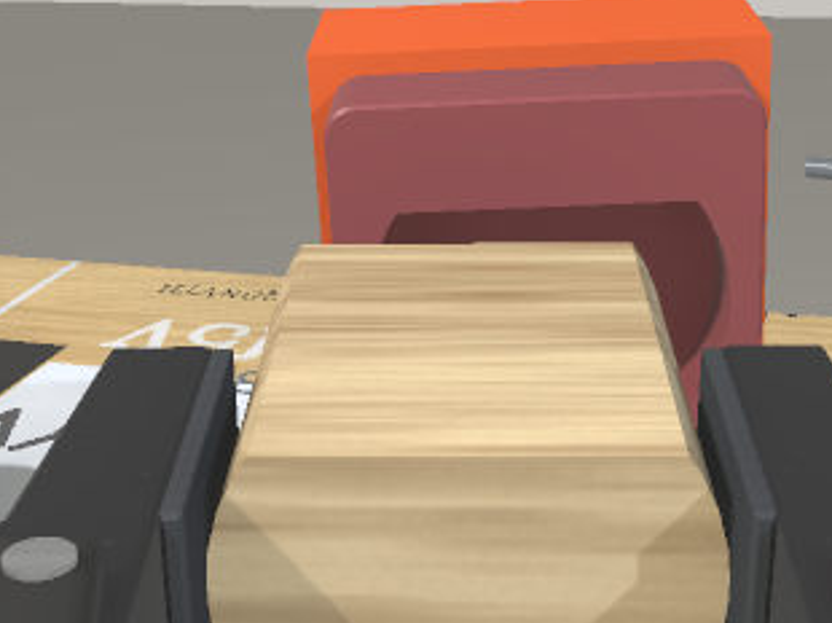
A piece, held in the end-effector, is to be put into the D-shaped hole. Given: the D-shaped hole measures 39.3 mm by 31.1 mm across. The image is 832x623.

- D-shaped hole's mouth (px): (549, 307)
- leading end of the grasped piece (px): (467, 350)
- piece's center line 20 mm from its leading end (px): (467, 436)
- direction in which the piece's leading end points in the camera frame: [0.01, -0.40, 0.92]
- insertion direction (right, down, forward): [0.01, -0.40, 0.92]
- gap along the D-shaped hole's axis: 20 mm
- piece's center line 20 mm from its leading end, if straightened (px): (467, 436)

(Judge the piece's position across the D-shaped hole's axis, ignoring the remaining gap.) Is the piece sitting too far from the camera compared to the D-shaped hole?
No

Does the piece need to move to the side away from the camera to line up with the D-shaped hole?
Yes

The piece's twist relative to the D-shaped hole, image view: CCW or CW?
CW

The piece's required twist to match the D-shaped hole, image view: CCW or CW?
CCW

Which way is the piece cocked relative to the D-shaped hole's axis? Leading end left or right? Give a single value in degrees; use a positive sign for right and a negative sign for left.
0

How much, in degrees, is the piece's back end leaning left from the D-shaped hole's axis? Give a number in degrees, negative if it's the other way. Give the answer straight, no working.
0
